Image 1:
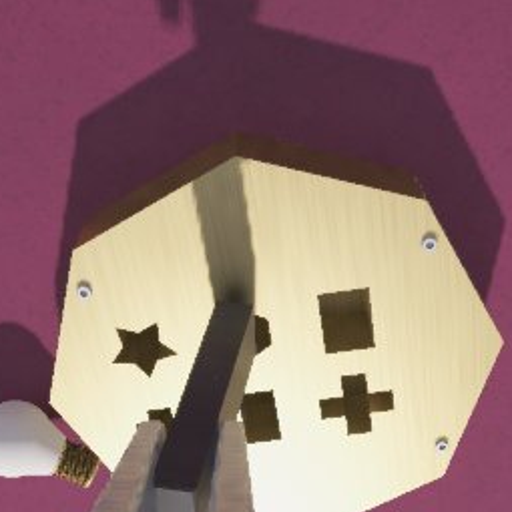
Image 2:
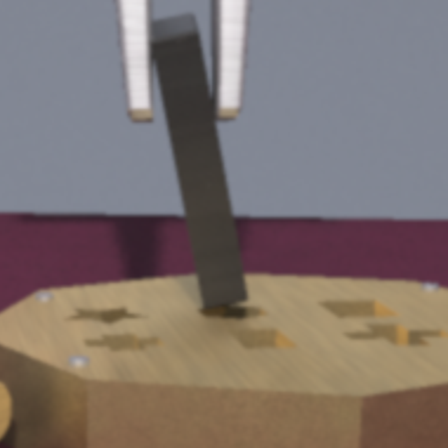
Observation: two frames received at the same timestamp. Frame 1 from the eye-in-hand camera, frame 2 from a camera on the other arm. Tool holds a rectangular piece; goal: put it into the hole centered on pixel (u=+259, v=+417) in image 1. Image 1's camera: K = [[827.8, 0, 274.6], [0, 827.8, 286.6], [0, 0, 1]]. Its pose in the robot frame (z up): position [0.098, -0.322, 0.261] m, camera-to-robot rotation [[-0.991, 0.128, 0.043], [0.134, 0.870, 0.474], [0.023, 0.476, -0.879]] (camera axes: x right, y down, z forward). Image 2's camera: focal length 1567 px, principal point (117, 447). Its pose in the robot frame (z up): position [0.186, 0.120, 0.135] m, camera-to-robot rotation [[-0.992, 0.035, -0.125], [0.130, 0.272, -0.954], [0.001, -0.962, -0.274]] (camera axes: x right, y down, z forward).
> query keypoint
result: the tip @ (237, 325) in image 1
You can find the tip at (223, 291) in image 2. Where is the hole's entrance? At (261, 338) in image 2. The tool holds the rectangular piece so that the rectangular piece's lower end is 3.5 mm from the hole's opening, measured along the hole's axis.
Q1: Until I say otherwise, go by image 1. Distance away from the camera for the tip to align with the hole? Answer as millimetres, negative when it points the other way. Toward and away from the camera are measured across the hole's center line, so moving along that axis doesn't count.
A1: 32
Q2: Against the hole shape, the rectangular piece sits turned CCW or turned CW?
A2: CW
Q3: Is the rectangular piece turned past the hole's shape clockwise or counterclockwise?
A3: clockwise
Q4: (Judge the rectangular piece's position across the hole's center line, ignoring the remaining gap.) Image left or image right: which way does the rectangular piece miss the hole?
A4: Image left
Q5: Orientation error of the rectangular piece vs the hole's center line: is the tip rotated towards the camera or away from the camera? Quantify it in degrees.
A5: towards, 12 degrees
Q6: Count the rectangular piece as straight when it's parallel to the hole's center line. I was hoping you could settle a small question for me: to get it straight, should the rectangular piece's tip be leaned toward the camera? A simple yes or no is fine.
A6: No
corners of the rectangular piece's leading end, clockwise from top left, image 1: (219, 300), (251, 304), (253, 349), (223, 345)
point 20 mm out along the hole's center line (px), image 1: (260, 464)
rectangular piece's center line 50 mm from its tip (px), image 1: (186, 479)
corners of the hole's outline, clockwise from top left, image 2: (226, 329), (276, 328), (298, 347), (245, 348)
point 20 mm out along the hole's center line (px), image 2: (264, 237)
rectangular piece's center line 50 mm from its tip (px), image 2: (180, 67)
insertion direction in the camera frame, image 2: [0.00, 0.96, 0.27]
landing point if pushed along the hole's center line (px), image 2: (223, 307)
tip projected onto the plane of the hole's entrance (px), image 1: (237, 319)
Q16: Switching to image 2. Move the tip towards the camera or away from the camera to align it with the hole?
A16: towards
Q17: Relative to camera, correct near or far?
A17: Near
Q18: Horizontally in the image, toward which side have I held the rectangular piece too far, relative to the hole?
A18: The left.
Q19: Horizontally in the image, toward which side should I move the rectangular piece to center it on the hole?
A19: The right.
